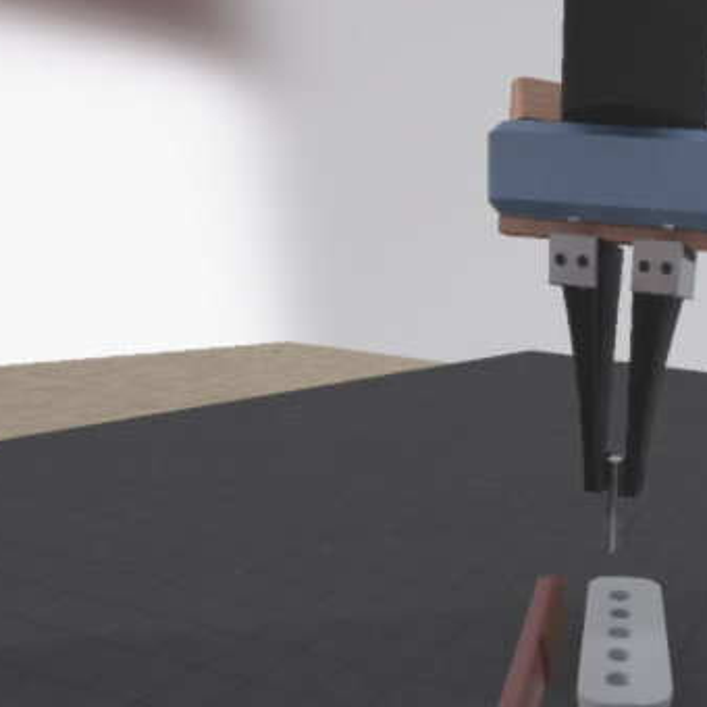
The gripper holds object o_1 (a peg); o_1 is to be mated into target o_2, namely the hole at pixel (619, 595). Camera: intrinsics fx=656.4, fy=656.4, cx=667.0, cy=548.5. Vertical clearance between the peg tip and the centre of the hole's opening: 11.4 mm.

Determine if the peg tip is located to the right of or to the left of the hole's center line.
left

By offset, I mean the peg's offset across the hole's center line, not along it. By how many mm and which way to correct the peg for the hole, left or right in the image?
5 mm right

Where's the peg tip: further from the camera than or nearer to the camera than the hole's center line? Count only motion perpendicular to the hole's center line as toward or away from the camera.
further

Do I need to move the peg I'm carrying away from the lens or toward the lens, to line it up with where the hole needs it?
I need to move it toward the lens.

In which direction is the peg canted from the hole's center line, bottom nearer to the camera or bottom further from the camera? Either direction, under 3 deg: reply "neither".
further

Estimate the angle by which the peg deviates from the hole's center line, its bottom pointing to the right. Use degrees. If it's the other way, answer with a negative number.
0.3

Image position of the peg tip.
(611, 552)

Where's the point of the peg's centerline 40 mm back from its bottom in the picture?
(615, 470)

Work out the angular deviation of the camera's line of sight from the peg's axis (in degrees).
61.1 deg

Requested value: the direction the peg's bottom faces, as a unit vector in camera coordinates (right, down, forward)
[-0.09, 0.88, 0.47]

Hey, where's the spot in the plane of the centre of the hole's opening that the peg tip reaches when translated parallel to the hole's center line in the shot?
(610, 575)

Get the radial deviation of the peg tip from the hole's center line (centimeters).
2.0 cm
